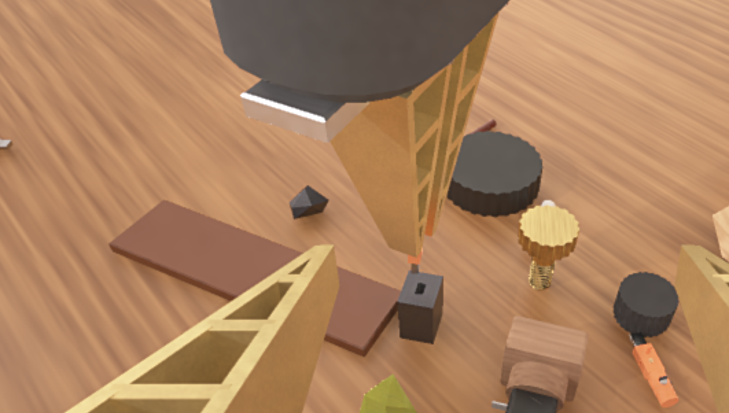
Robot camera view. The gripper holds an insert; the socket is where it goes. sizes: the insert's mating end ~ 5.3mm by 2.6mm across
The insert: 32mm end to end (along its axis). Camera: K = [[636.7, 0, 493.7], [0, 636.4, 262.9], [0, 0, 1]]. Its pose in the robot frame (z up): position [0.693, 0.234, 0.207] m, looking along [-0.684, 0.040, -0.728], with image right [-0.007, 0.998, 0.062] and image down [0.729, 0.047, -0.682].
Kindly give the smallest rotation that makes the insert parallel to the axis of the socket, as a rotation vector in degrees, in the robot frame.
[0, 1, 0]
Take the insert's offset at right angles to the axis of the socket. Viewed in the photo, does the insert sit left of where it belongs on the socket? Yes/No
Yes
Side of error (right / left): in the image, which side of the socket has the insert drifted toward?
Left
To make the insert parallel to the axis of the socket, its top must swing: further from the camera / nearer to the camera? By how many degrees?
Can't tell exactly from this view: probably between 13 degrees nearer and 18 degrees further. A closer look or another angle would help.
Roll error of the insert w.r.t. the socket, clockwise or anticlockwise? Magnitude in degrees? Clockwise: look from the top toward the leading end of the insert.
Unclear from this view: somewhere between 16 degrees clockwise and 14 degrees anticlockwise. A closer look or another angle would help.
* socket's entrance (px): (420, 288)
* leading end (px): (415, 269)
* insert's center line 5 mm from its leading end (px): (415, 259)
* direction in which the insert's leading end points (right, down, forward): [-0.07, 0.70, 0.71]
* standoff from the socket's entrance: 10 mm
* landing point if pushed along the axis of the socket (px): (416, 287)
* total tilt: 1 degree
